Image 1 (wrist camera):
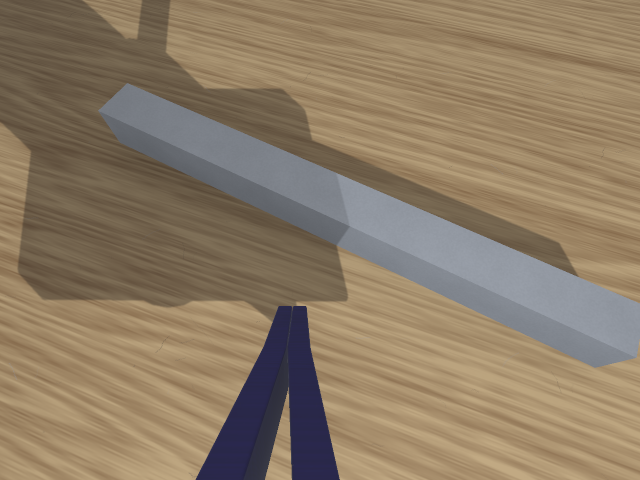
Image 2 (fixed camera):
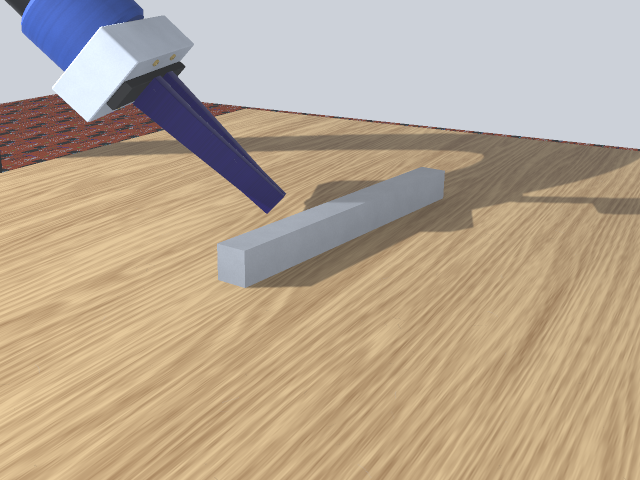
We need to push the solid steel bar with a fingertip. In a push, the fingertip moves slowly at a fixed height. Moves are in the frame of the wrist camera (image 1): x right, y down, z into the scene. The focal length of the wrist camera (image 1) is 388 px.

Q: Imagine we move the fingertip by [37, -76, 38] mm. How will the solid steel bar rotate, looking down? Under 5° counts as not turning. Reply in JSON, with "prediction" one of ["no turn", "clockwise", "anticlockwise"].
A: {"prediction": "anticlockwise"}

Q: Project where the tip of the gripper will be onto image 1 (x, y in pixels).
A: [381, 140]

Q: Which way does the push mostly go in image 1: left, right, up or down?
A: up

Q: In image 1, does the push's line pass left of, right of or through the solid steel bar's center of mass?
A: Right of it

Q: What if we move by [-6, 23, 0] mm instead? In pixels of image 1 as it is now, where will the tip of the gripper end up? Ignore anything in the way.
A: [276, 393]

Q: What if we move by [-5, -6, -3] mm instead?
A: [278, 311]

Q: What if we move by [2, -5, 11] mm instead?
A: [300, 306]
